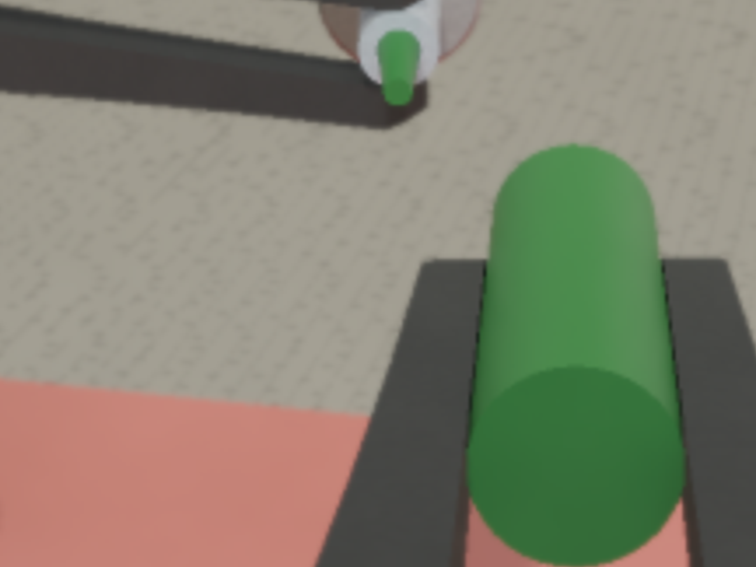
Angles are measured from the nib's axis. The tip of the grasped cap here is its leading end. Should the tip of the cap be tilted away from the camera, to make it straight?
No

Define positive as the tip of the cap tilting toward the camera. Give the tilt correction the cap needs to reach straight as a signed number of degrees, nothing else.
4

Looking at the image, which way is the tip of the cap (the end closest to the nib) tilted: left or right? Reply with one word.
right

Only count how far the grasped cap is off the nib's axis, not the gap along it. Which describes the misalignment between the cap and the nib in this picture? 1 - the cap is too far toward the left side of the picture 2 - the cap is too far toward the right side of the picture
2

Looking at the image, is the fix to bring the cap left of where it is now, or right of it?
The fix is to bring it left.

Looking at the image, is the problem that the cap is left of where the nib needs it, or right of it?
It's right of it.
